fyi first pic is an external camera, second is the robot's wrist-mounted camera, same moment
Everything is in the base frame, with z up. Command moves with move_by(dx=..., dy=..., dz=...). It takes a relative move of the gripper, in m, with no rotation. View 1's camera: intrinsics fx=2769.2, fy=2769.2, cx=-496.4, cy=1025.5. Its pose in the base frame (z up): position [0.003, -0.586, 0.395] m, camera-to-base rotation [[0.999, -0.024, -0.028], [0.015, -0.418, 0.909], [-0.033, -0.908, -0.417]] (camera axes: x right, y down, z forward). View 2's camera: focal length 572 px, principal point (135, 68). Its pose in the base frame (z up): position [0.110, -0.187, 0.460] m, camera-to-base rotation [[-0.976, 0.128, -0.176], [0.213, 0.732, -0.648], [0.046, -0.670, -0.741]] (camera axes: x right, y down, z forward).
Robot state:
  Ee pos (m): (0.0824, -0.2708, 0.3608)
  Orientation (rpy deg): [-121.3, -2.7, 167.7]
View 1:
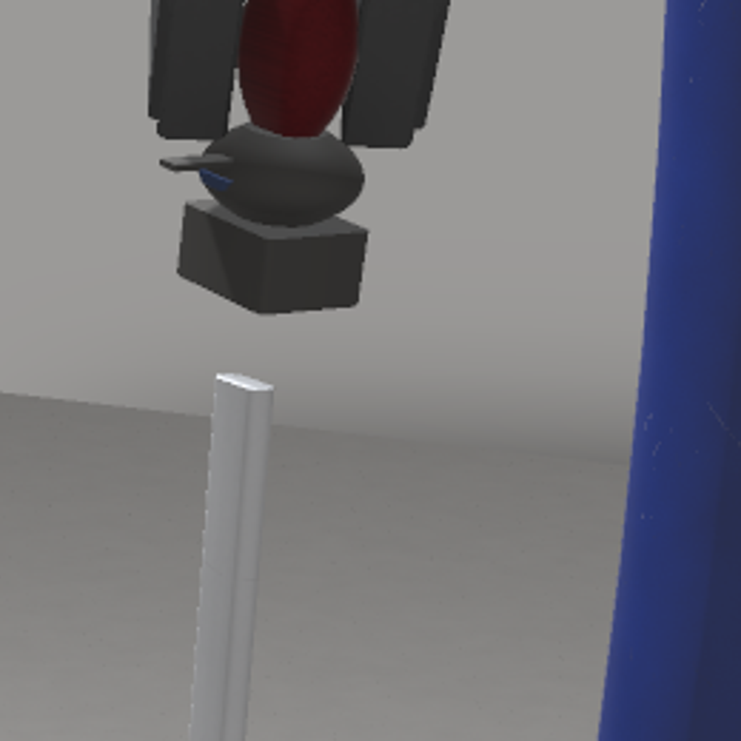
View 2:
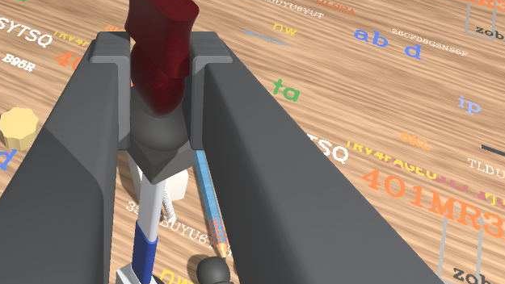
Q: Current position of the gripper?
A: (0.0824, -0.2708, 0.3608)
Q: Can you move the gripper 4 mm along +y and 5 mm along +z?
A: move_by(dx=0.0000, dy=0.0040, dz=0.0050)
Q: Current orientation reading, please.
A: [-121.3, -2.7, 167.7]
